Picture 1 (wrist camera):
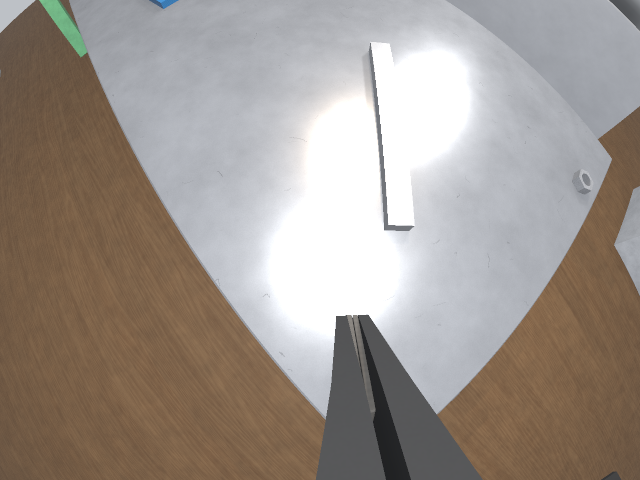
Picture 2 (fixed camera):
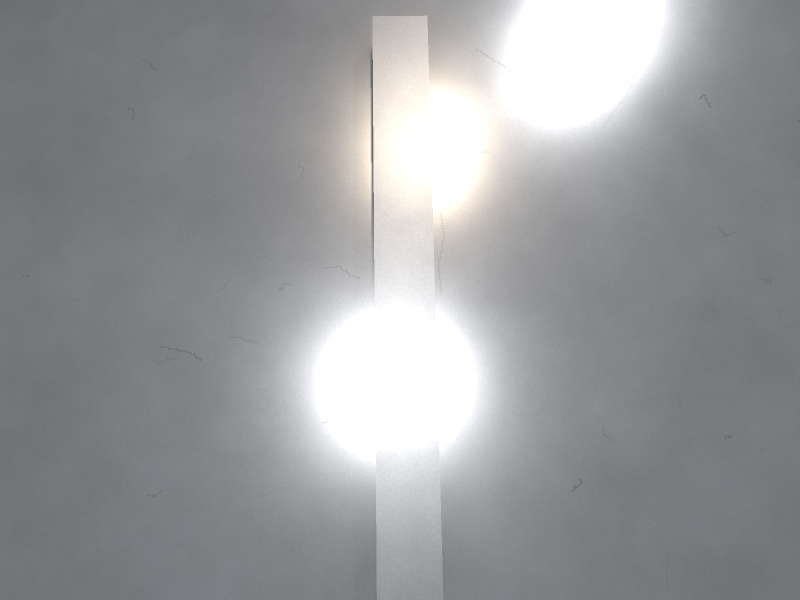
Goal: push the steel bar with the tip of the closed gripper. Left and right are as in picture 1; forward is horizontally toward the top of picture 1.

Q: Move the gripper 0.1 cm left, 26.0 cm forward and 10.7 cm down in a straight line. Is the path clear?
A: Yes
